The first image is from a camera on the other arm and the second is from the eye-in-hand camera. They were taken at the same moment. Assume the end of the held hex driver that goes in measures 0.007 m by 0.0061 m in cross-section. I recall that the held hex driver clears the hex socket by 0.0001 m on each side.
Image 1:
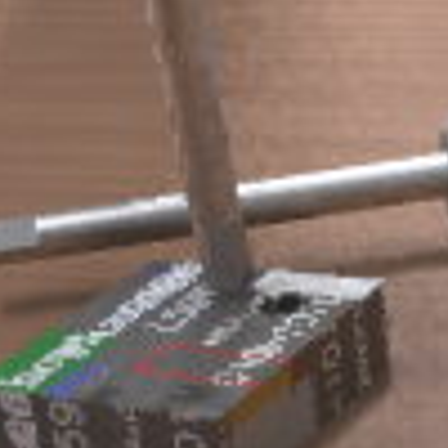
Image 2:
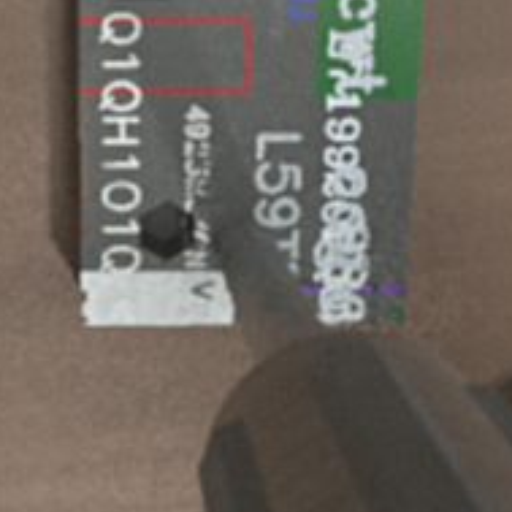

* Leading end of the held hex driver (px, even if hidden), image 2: (245, 250)
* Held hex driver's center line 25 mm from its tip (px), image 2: (268, 300)
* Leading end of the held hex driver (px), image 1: (230, 285)
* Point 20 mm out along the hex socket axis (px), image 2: (173, 284)
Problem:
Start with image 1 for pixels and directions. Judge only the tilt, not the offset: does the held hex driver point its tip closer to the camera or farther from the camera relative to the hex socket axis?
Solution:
Farther
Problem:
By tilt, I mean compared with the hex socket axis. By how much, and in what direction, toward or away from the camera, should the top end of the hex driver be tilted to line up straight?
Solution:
4.2° away from the camera
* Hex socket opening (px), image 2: (166, 231)
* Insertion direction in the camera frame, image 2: [0.01, -0.35, 0.94]
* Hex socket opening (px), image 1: (281, 305)
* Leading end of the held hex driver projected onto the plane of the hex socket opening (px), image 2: (244, 247)
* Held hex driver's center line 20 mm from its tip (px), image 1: (203, 149)
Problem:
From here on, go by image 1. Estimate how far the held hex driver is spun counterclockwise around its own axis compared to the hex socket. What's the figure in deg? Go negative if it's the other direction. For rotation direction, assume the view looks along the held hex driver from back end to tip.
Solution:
1.3
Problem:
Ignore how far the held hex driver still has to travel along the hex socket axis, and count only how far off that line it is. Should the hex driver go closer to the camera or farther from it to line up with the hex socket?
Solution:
Closer
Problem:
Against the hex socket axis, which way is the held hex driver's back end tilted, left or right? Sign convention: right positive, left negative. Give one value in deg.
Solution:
-3.4
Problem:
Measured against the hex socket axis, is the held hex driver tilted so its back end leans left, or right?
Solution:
Left
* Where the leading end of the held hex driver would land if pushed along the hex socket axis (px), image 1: (232, 294)
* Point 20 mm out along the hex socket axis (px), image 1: (263, 163)
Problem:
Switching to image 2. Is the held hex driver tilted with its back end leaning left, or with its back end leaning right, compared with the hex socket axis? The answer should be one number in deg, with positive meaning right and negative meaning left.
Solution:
1.7
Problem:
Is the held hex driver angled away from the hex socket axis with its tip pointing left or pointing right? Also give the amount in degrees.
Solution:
1.7° left
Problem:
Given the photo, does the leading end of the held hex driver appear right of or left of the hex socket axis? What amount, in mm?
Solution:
8.3 mm right
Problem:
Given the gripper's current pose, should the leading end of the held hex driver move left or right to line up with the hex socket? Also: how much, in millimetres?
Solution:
8.3 mm left
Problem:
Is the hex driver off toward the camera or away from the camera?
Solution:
away from the camera
